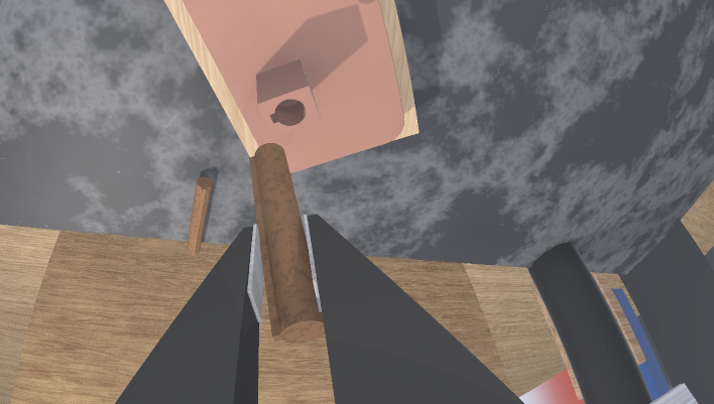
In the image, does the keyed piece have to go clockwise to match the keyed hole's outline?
No.
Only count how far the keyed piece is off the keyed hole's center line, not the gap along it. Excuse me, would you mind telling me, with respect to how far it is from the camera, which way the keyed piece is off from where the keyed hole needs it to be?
Too far from the camera
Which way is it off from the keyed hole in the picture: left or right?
Left
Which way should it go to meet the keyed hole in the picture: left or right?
Right
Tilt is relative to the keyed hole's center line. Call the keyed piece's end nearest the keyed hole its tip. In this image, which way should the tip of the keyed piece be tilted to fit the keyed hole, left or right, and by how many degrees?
Right, 3 degrees
